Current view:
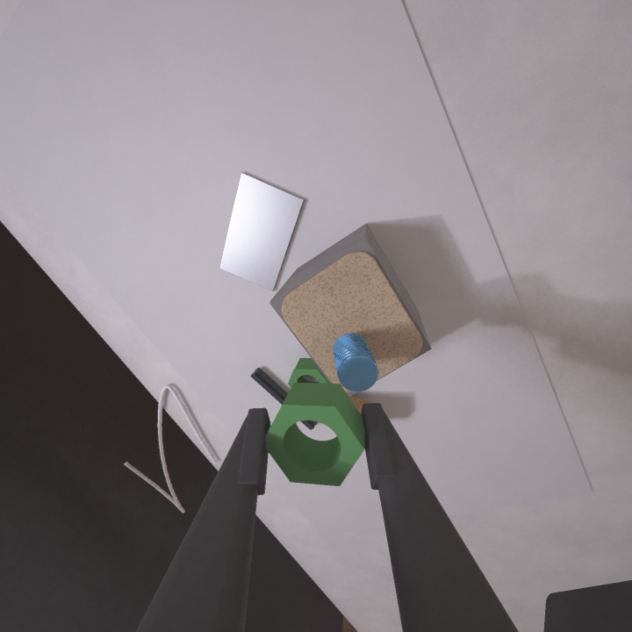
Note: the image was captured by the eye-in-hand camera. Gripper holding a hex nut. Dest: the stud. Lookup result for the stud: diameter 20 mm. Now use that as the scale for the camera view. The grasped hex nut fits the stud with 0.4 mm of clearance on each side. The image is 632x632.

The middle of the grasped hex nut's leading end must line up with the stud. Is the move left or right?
Right
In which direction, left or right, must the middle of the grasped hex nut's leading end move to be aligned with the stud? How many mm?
20.3 mm right
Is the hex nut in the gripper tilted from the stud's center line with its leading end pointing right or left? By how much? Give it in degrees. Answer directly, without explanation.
10.4° right
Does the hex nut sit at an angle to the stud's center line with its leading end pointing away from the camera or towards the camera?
Away
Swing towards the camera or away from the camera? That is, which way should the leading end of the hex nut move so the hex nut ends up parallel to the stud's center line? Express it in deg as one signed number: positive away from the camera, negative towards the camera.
-6.2
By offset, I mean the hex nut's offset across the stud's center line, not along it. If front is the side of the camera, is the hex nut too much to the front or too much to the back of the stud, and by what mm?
Too much to the back, 3.9 mm.
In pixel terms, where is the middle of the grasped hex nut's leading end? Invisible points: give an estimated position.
(319, 418)
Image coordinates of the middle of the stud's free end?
(358, 375)
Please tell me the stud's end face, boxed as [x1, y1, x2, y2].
[339, 358, 377, 391]
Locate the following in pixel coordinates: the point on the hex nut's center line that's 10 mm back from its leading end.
(315, 433)
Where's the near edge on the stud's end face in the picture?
(356, 358)
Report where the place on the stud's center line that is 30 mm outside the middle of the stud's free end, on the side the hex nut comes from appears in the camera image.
(371, 415)
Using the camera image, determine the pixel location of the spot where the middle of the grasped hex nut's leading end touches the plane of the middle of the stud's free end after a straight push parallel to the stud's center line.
(318, 389)
